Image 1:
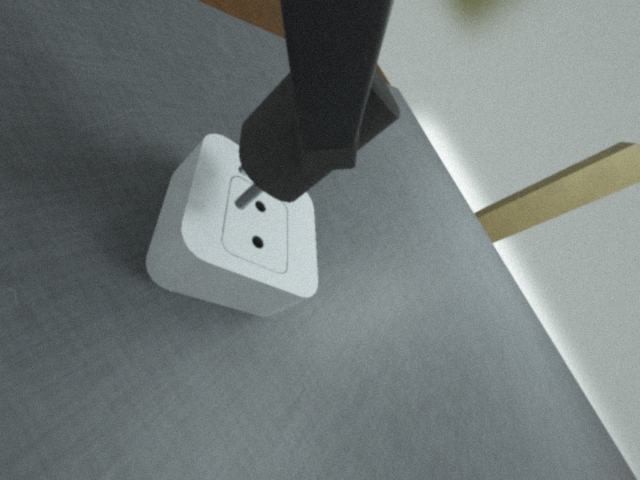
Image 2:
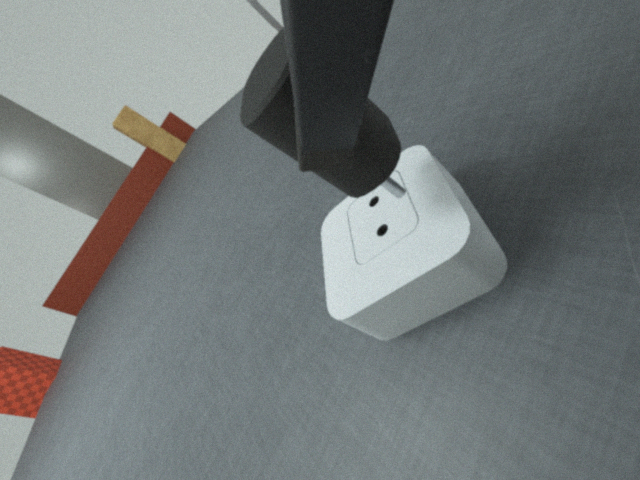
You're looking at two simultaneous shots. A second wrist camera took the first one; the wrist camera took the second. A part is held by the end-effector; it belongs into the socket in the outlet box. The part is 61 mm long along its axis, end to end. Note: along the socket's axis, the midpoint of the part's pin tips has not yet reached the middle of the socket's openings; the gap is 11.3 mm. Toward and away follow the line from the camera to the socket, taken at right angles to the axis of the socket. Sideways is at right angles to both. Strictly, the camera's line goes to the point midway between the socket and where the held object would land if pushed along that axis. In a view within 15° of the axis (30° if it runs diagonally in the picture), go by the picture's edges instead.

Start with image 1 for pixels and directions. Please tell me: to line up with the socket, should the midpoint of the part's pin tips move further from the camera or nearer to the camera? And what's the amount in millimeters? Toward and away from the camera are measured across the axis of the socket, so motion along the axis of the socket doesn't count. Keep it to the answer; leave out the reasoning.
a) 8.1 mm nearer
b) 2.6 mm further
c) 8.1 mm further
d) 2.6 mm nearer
c
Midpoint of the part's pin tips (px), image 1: (240, 187)
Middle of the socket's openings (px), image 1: (259, 223)
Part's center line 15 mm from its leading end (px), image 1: (266, 163)
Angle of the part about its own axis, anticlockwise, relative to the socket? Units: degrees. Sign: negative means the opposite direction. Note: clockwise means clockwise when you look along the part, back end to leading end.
-2
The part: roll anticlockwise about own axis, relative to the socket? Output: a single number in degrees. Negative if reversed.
-2
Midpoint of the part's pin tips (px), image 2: (394, 177)
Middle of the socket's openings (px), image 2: (377, 215)
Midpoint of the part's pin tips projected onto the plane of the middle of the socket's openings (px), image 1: (223, 202)
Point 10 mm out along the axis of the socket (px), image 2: (362, 203)
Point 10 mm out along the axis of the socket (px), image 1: (274, 212)
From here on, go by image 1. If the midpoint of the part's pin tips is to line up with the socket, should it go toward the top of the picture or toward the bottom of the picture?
Down
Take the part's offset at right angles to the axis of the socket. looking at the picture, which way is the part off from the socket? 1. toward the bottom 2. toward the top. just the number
2
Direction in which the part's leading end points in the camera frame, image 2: [0.73, 0.39, 0.56]
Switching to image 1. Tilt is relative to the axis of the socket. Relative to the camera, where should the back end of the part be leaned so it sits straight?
Toward the camera
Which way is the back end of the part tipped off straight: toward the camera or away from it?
The back end is tipped away from the camera.
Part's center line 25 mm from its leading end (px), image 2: (351, 141)
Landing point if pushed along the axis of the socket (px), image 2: (411, 192)
